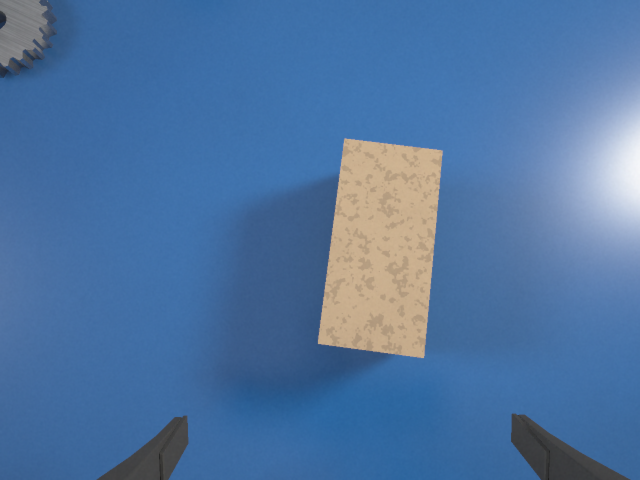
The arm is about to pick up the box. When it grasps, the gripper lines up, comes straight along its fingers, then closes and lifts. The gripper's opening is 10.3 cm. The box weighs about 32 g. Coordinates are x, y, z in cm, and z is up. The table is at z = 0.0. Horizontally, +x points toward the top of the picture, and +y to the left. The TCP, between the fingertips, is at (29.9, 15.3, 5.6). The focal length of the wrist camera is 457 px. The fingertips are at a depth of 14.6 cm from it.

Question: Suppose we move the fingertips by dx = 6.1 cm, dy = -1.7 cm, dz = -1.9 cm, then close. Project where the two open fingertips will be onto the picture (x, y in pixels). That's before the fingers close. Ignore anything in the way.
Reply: (253, 251) and (522, 248)

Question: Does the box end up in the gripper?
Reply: Yes
